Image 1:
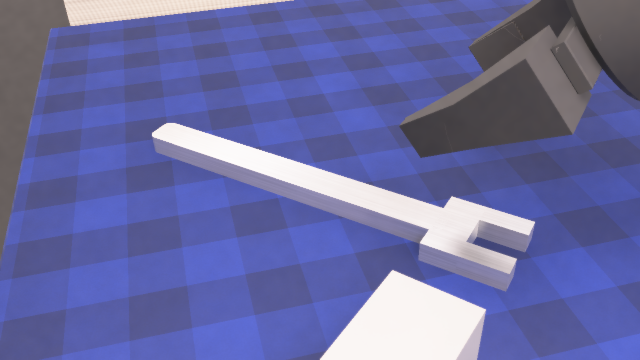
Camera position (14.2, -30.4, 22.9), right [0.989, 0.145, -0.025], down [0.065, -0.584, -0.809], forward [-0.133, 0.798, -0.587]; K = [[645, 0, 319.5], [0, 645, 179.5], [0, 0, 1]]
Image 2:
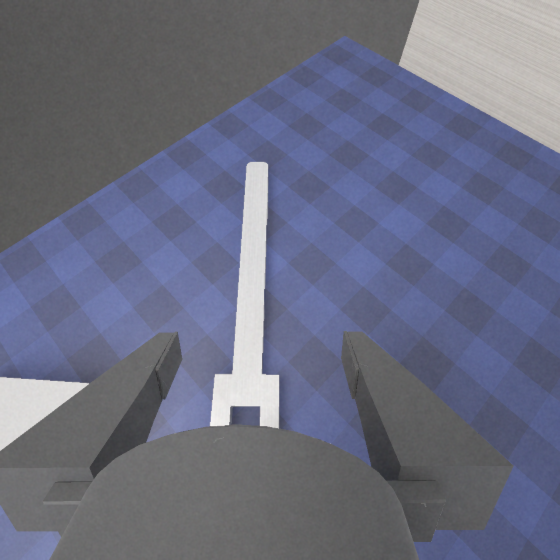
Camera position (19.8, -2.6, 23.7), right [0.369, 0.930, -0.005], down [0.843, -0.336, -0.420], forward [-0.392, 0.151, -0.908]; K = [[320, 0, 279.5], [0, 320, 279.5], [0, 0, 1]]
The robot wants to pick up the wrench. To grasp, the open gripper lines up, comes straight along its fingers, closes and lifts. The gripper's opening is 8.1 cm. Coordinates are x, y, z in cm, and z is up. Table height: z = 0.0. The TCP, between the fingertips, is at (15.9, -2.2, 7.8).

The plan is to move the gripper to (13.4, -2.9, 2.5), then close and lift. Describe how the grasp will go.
The fingers miss it, and close on air.

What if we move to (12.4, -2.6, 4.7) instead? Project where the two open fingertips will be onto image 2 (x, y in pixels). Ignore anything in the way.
(174, 308) and (303, 307)

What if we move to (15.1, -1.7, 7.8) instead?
(184, 328) and (342, 327)

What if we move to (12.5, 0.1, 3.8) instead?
(217, 300) and (339, 299)
